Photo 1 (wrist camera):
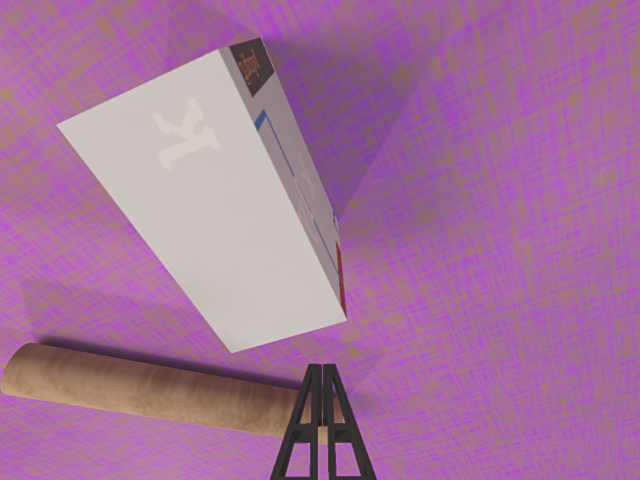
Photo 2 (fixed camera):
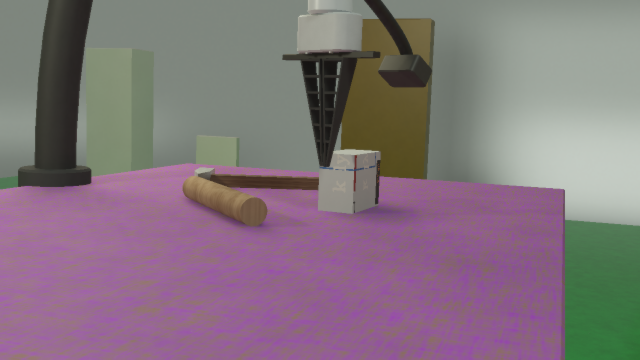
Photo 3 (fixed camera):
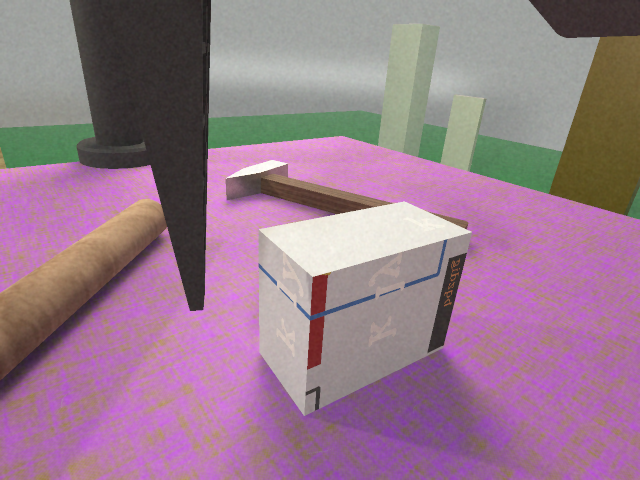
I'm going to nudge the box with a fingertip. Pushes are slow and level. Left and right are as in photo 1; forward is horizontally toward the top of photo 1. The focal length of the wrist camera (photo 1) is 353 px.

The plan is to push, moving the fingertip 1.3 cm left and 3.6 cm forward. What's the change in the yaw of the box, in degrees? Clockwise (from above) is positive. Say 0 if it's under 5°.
0

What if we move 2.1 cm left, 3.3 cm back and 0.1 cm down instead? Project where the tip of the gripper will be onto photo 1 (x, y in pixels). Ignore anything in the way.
[273, 413]

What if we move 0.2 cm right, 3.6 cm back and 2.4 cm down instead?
[324, 373]

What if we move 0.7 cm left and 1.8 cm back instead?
[304, 395]

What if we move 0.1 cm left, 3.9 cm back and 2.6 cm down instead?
[318, 374]

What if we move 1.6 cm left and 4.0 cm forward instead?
[274, 287]

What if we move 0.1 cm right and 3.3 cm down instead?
[324, 308]

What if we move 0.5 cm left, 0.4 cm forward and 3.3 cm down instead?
[309, 302]

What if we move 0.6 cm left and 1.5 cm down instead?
[306, 337]
